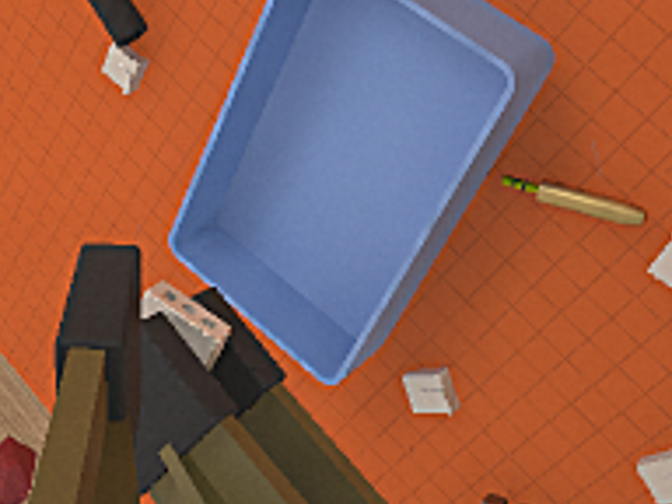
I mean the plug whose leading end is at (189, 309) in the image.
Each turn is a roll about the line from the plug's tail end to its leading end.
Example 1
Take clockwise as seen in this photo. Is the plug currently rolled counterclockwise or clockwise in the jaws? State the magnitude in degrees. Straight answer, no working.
counterclockwise, 8.3°
